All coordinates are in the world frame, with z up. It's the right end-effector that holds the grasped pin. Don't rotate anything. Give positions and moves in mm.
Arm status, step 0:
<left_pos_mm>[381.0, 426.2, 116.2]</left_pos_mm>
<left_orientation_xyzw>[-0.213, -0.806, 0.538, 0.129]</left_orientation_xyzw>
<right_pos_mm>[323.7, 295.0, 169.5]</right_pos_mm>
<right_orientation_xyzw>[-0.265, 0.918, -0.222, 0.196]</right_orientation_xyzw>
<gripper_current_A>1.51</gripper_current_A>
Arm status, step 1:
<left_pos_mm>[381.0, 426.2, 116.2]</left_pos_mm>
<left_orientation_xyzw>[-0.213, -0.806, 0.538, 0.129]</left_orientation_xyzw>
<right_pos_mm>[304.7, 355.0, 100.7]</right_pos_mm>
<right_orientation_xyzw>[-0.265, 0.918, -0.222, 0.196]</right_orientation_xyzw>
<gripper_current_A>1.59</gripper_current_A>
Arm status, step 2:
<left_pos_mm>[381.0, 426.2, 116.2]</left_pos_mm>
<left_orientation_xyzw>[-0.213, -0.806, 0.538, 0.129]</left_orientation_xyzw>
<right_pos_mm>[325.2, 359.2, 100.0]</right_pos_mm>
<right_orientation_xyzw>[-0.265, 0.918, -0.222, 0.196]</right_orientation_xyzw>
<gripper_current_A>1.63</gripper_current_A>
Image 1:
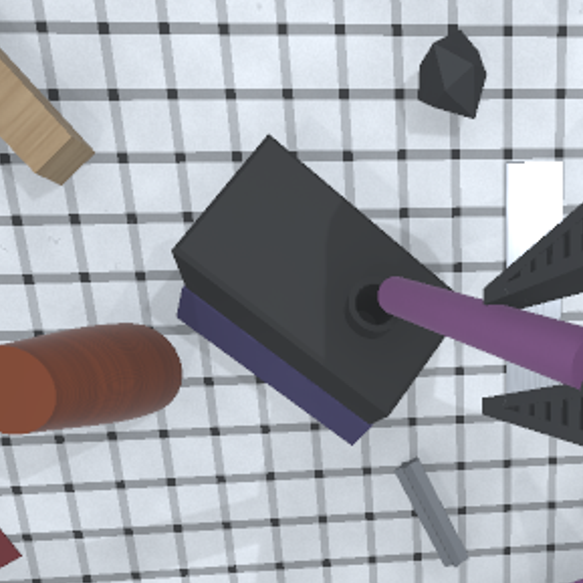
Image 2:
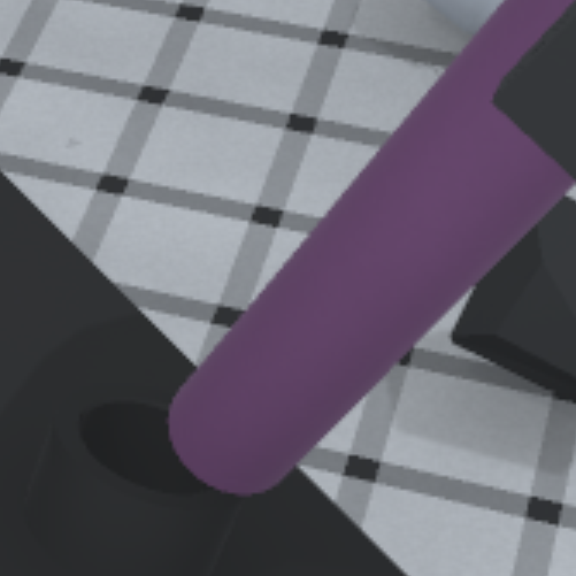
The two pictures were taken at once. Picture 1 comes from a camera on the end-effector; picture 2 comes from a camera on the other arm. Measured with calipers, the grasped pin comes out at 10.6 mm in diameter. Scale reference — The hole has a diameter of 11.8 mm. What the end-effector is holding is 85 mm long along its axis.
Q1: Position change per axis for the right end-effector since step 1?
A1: [20.5, 4.2, -0.7]

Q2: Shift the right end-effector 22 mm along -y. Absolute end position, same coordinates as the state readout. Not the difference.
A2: [325.2, 337.2, 100.0]
